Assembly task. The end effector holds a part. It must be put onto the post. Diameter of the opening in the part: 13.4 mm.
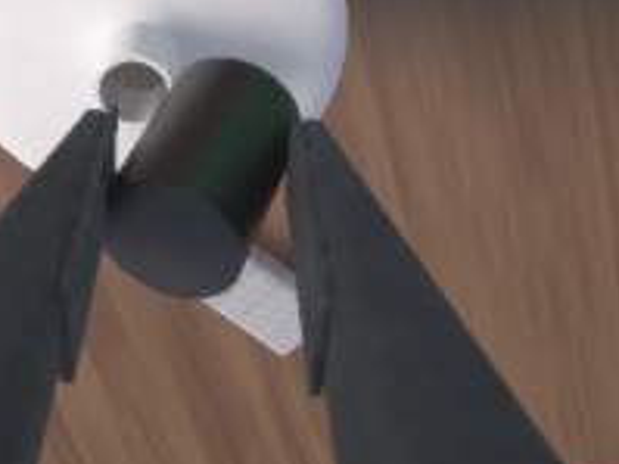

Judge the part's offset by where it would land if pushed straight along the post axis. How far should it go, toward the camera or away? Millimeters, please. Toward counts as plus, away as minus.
-1.2 mm

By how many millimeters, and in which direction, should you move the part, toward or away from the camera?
1.2 mm away from the camera

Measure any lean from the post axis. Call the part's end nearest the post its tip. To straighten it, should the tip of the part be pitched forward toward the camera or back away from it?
The tip should be pitched back away from the camera.

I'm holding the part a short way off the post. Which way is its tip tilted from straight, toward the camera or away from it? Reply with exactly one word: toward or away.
toward

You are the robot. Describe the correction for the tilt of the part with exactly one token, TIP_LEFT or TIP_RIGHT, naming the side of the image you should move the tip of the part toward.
TIP_LEFT

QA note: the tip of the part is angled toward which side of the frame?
Right

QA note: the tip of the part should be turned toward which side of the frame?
Left

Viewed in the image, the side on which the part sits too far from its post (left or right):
Right

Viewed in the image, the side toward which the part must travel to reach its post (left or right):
Left
